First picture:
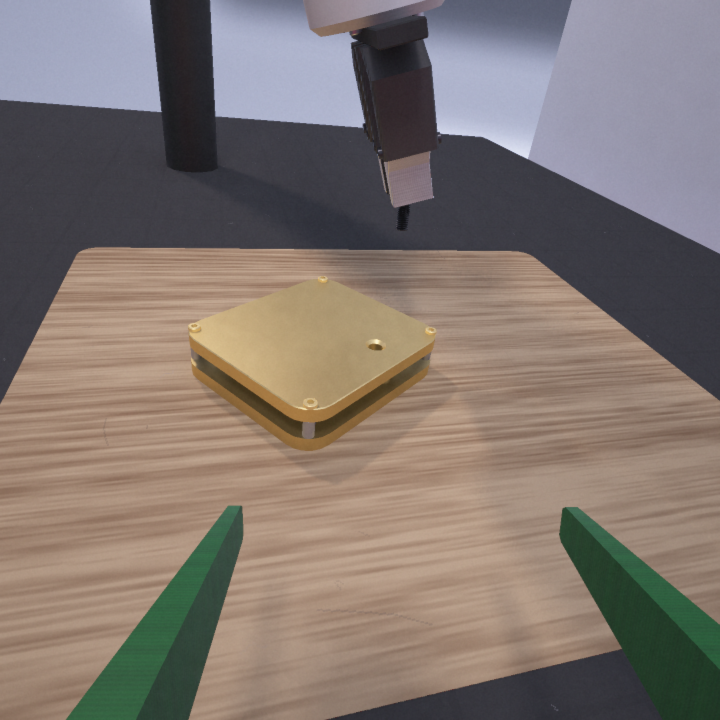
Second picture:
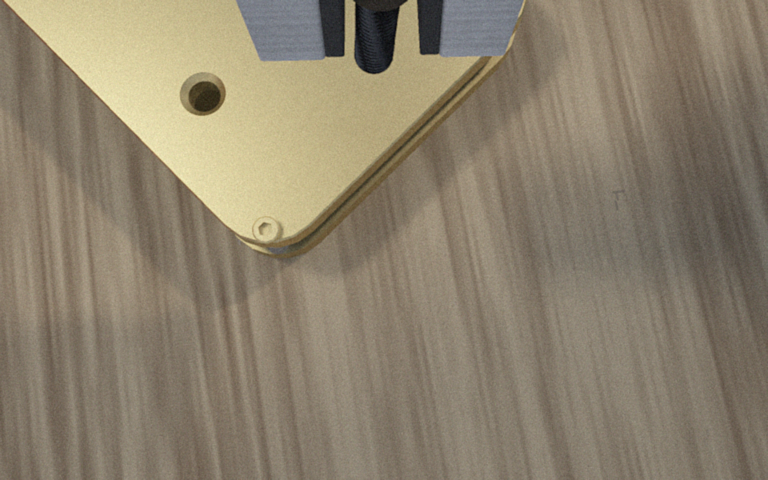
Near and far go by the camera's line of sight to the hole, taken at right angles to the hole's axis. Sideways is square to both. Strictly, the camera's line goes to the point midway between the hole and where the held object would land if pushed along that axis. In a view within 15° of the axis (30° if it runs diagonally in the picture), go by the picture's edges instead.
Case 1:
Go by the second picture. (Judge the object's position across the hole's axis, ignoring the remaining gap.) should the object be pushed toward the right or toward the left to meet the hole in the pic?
toward the left
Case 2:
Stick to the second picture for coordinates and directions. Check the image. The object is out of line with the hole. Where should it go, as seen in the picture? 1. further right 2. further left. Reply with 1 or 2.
2
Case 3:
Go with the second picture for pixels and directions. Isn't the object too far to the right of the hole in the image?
Yes
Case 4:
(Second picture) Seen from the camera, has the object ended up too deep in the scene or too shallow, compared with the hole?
Too shallow
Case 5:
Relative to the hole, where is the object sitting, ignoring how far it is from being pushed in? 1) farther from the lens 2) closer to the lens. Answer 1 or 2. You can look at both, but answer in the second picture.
2
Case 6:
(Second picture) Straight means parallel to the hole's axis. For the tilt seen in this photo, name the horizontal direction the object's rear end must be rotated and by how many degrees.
Left, 4°
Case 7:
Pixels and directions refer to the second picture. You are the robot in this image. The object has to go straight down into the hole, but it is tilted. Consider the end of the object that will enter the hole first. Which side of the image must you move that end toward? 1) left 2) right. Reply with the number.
2
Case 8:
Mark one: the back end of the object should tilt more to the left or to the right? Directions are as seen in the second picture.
left
